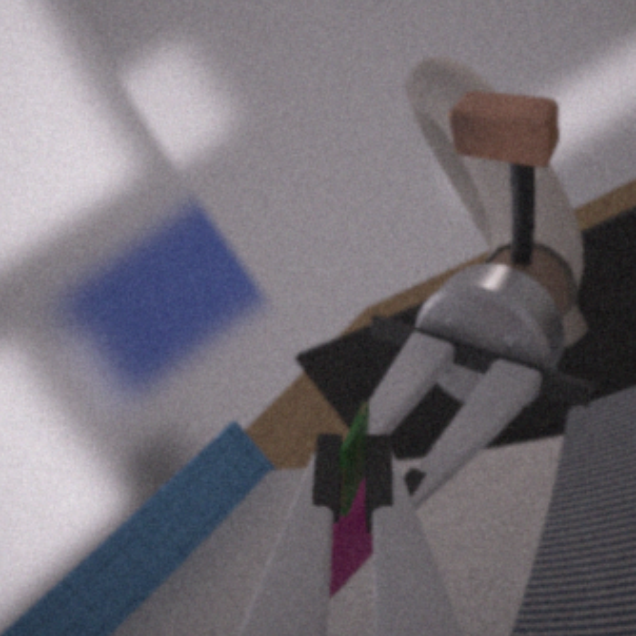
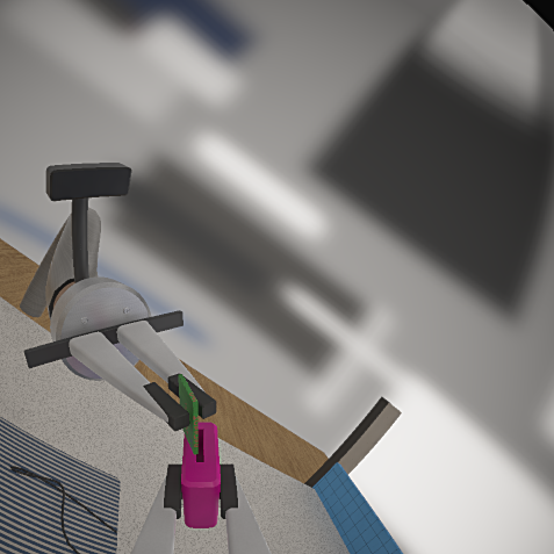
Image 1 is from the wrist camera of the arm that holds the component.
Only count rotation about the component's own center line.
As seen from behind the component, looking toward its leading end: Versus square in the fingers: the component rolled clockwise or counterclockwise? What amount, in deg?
clockwise, 17.1 deg
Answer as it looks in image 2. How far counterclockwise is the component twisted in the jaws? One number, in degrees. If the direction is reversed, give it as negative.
-17.1
